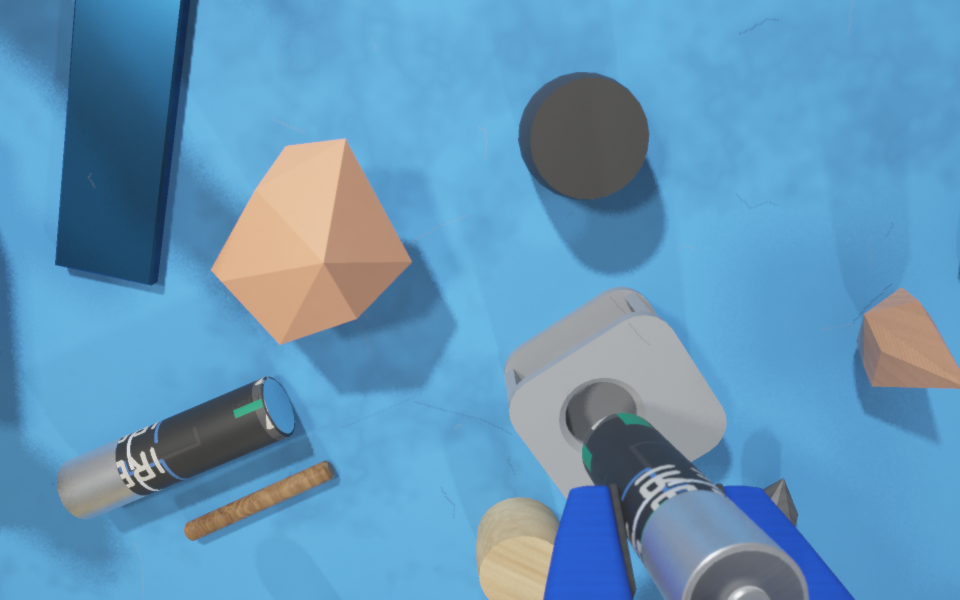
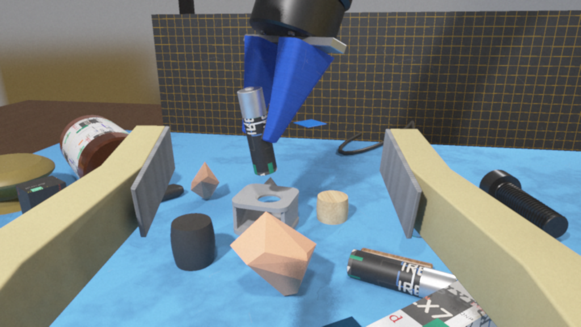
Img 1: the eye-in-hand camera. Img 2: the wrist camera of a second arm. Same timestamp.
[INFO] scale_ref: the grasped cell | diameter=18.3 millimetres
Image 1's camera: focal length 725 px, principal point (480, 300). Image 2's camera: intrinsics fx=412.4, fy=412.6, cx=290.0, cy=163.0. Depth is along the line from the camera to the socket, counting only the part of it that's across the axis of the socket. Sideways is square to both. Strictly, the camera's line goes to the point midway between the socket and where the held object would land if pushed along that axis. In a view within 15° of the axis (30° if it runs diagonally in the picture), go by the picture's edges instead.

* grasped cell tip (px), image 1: (621, 451)
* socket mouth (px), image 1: (602, 418)
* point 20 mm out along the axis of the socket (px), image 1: (618, 455)
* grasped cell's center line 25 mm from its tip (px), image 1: (655, 494)
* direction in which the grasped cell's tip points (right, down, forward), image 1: [-0.07, -0.12, 0.99]
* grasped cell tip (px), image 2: (265, 171)
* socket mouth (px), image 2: (269, 196)
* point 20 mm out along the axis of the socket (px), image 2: (268, 173)
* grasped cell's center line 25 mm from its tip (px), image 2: (259, 141)
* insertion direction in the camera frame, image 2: [0.01, 0.94, 0.33]
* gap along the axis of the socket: 22.5 mm
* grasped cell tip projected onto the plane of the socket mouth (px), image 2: (266, 197)
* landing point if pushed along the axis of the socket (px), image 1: (603, 409)
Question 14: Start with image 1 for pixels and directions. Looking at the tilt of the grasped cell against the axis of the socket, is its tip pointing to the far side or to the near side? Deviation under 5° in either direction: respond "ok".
far side
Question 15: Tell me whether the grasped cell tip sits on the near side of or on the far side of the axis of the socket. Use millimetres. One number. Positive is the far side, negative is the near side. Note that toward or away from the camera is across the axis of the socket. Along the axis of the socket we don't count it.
-2.1
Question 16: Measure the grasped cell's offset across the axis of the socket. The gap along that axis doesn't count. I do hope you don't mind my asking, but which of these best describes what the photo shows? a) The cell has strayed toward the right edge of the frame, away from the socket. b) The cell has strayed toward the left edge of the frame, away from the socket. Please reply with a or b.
a
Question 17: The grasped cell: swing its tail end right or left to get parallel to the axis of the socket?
left
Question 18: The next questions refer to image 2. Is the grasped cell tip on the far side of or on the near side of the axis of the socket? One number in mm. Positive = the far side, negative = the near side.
-1.3
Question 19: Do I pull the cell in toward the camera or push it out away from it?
Push it out away from the camera, 1.3 mm.
